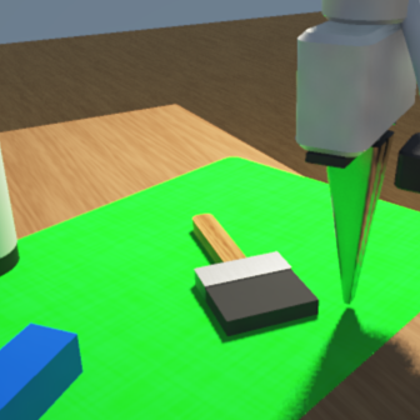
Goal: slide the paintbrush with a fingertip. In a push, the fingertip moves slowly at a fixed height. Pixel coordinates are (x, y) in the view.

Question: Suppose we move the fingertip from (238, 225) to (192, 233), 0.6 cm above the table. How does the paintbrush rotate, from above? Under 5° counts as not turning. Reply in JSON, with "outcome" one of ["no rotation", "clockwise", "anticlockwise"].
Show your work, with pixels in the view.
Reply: In the view, it goes mostly left.
The center of mass is at (241, 274).
The push's line passes above the center of mass.
Pushing left, above the center of mass, turns it counterclockwise.
Answer: {"outcome": "anticlockwise"}
